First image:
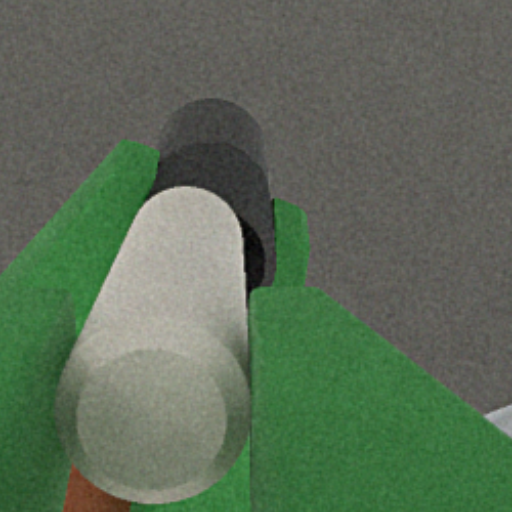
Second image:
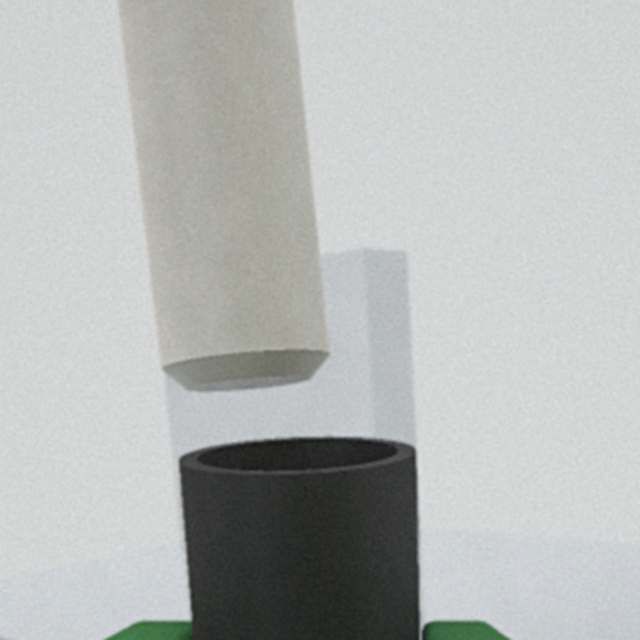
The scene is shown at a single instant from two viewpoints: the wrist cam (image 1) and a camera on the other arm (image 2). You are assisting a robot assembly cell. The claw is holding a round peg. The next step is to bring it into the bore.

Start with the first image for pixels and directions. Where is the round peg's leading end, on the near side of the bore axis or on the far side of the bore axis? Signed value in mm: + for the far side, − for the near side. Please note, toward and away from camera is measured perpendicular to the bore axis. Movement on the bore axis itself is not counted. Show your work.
The first image: tip at [186, 239], bore at [204, 263]
The second image: tip at [249, 384], bore at [298, 453]
Let g be the gap along the axis, d the offset away from the first image's camera, and s the offset to the right in the first image
s ≈ -2.9 mm
In the first image it looks -3.2 mm out along the axis: 0.39 g + 0.92 d + 0.02 s = -3.2
In the second image it looks 6.5 mm out along the axis: 0.99 g - 0.15 d + 0.04 s = 6.5
Solving: g = 5.8 mm, d = -5.9 mm
Answer: -5.9
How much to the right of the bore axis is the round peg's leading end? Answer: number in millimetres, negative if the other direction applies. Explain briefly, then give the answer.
Tip at [186, 239], bore at [204, 263]
Gap along the axis ≈ 5.8 mm
Pushed straight in, it lands at [188, 224]
Its miss has a component of 19.8 px left
Scale that way ≈ 6.87 px/mm
Offset = 19.8 / 6.87 = 2.9 mm
Answer: -2.9
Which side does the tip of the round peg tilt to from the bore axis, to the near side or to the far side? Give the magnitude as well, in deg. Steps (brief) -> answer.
If it were straight, the round peg would be seen about 22° from end-on
It's seen about 12° from end-on
Its back end leans 22 - 12 = 10° to the near side, so its tip points to the far side
Answer: far side, 10°
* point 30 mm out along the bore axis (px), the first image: [199, 360]
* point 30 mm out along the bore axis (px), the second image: [279, 85]
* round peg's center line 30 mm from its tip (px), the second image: [211, 44]
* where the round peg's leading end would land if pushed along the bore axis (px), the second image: [252, 446]
